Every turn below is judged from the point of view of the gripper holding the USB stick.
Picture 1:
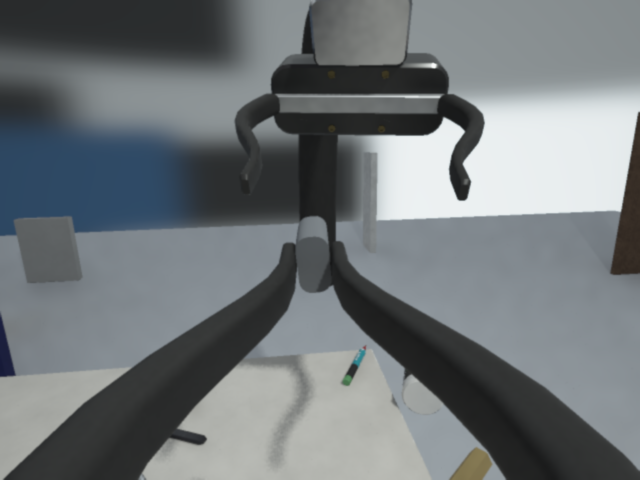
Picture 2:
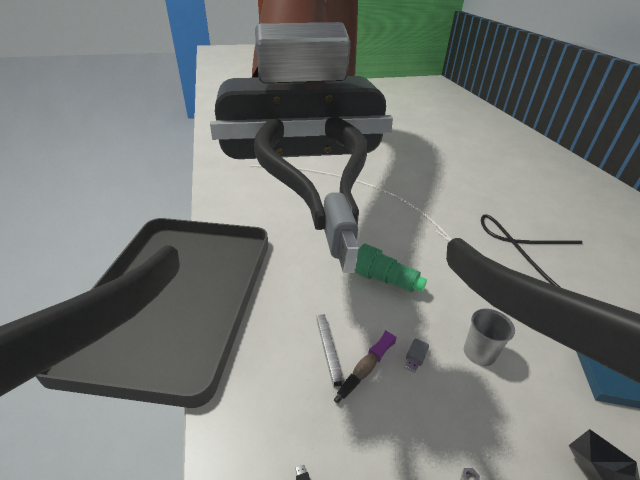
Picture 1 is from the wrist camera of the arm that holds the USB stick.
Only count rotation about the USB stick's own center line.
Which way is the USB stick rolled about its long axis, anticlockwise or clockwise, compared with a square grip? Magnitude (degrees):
Anticlockwise, 4.3°

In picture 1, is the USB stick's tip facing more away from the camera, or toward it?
Away

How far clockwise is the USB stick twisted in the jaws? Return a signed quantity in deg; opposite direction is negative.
-4.3
